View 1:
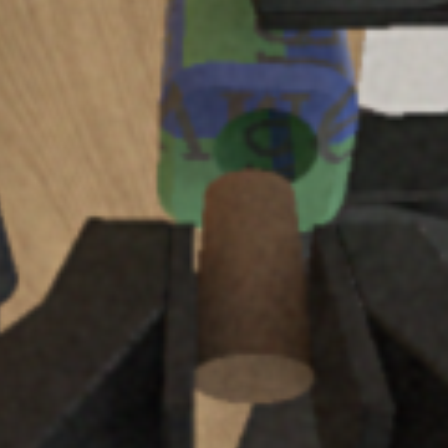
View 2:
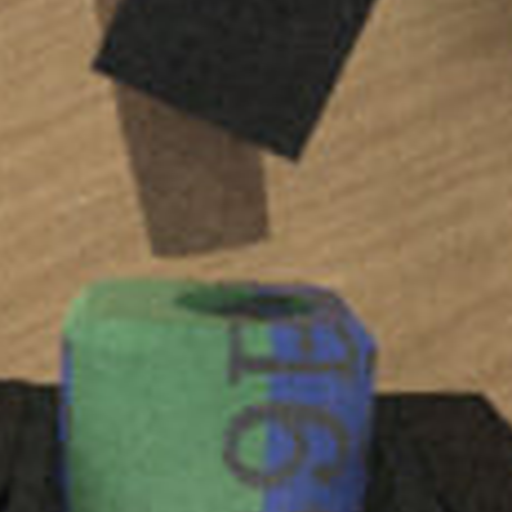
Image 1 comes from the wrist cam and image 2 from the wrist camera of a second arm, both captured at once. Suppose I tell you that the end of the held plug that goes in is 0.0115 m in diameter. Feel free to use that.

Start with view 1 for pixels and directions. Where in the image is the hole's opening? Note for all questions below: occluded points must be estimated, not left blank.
[266, 150]
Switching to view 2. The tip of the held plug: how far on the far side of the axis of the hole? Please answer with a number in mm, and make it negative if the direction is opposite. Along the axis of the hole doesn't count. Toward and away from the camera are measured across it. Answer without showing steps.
+2
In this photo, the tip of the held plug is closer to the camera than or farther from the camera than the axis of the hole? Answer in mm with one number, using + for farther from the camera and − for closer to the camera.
+2
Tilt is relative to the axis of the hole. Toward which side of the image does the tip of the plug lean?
Right
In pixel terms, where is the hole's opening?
[243, 303]
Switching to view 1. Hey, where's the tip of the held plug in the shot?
[249, 196]
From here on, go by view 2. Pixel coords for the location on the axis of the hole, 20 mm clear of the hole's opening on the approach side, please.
[255, 61]
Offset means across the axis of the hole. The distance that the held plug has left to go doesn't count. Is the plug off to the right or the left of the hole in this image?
The left
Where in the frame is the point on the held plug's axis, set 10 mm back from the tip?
[190, 125]
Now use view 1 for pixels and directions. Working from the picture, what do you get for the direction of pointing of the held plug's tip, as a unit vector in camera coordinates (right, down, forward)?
[0.00, -0.76, 0.66]
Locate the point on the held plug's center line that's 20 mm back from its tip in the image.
[252, 361]
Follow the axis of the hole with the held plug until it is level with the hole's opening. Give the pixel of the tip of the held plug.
[248, 168]
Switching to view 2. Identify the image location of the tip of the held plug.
[211, 243]
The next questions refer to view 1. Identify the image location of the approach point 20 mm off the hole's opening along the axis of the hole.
[274, 283]
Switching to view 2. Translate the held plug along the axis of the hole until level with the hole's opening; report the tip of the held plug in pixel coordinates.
[208, 298]
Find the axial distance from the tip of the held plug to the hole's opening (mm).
5 mm
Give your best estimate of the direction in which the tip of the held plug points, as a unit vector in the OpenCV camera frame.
[0.17, 0.98, 0.12]
